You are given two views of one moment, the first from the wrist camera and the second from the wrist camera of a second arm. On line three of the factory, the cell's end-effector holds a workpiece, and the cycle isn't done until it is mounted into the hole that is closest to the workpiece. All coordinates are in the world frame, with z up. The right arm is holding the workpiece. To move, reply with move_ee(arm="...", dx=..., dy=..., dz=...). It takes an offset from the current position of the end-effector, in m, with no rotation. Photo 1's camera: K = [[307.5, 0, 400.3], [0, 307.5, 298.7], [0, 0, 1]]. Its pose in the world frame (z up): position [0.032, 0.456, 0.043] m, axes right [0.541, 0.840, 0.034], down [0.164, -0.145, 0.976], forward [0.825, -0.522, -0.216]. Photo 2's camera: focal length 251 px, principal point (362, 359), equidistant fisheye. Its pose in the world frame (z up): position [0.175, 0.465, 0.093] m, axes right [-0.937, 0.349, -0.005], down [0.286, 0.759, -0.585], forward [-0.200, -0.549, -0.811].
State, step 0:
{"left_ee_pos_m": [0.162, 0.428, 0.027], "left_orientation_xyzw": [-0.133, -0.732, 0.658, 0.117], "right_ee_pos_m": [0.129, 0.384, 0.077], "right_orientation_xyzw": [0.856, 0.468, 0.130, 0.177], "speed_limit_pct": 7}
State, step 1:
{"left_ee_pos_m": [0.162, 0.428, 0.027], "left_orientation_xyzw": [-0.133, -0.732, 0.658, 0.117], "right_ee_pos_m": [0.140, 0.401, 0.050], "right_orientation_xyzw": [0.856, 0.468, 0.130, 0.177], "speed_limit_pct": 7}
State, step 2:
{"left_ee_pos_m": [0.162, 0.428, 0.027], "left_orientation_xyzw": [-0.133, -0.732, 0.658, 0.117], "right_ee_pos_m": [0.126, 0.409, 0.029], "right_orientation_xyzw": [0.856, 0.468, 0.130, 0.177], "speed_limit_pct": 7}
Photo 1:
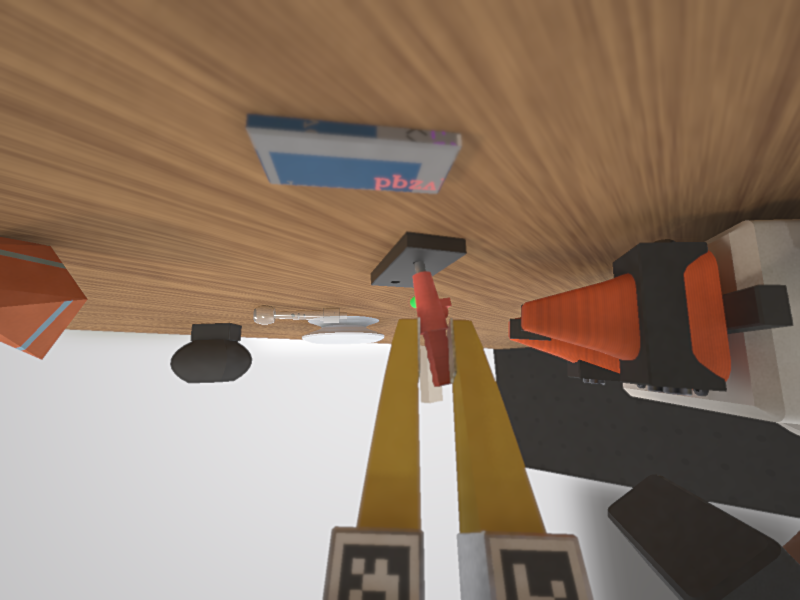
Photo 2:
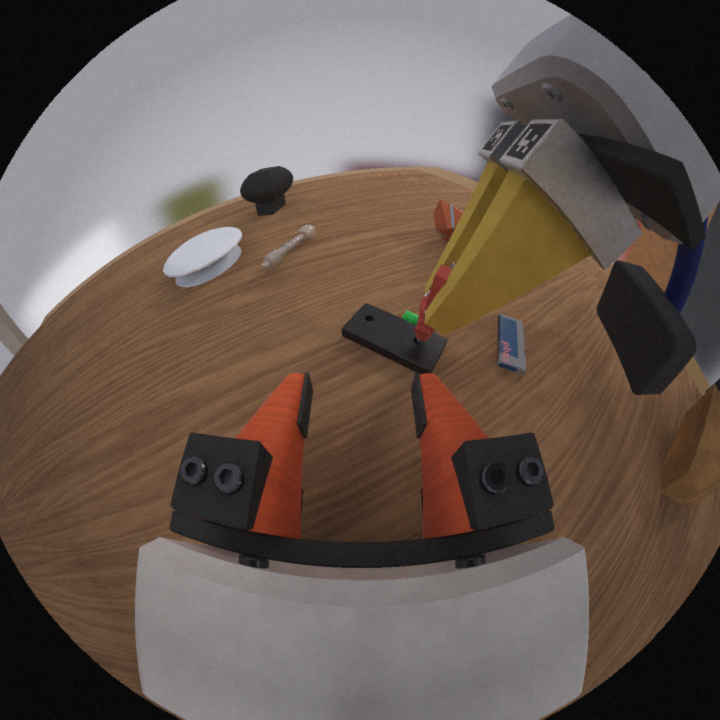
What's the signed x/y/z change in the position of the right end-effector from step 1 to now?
[-0.014, 0.008, -0.021]
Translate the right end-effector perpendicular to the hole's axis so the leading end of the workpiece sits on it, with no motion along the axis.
move_ee(arm="right", dx=0.001, dy=-0.001, dz=0.000)
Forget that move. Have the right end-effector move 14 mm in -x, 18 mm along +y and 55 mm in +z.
move_ee(arm="right", dx=-0.014, dy=0.018, dz=0.055)
